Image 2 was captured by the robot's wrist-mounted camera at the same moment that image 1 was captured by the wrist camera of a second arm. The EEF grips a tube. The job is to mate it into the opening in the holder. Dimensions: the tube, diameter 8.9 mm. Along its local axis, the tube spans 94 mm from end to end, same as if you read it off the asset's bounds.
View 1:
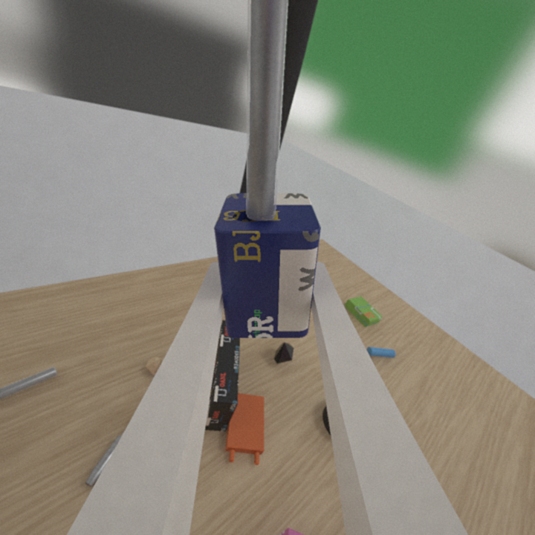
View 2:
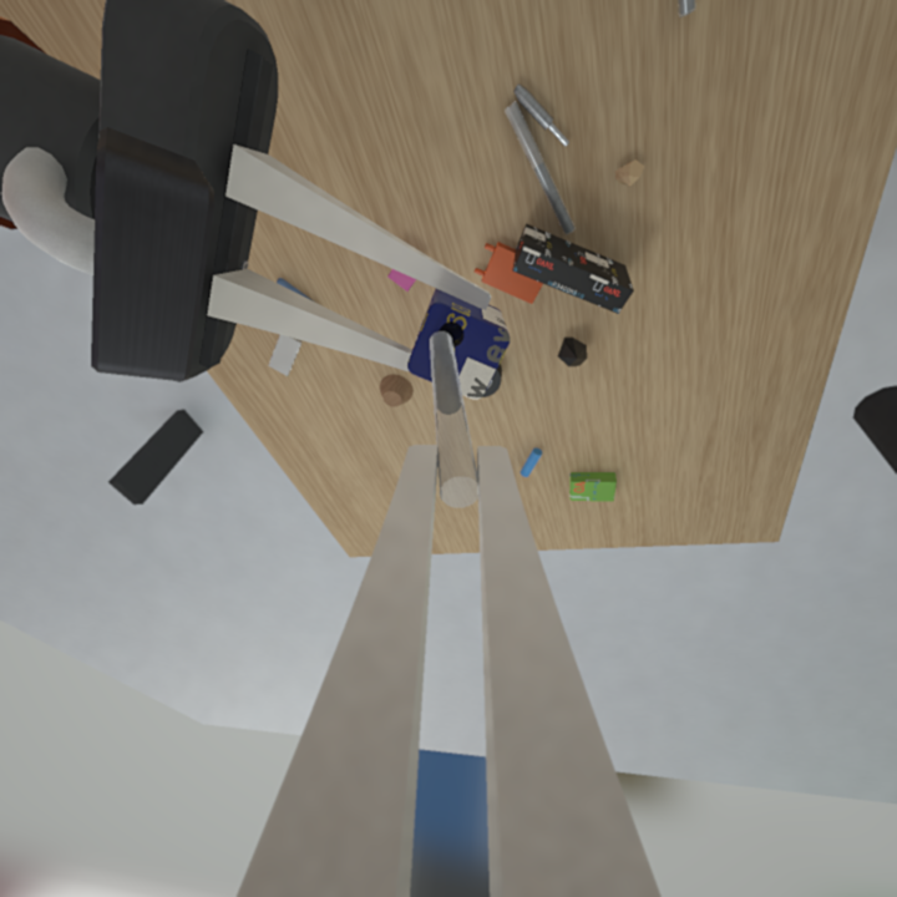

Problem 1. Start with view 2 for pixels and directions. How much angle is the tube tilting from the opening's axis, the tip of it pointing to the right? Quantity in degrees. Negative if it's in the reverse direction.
-5
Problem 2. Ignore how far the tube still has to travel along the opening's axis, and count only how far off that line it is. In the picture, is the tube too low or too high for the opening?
It's too low in the picture.
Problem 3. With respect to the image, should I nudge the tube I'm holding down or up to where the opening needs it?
up
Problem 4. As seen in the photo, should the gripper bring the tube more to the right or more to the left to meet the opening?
It should bring it more to the right.
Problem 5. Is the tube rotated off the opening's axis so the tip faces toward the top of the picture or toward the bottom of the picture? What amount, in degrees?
5 deg up
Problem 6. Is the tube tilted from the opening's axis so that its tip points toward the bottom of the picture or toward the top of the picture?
Up
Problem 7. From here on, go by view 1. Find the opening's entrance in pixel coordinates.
(248, 215)
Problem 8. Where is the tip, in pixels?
(260, 216)
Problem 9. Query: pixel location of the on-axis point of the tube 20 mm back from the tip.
(263, 145)
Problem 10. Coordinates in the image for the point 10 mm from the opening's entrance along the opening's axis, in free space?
(247, 183)
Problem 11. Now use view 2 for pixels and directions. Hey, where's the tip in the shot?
(440, 341)
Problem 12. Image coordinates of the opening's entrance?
(451, 334)
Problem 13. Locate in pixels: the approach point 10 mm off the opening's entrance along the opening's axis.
(450, 341)
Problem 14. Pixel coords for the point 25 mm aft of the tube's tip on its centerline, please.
(444, 366)
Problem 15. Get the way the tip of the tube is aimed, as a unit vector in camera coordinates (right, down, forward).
[-0.06, -0.55, 0.83]
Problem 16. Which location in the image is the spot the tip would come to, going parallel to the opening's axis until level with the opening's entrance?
(440, 341)
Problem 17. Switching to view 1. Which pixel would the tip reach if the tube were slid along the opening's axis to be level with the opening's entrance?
(260, 218)
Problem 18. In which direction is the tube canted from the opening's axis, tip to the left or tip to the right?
Left
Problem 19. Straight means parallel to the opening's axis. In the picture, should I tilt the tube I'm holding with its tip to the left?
No
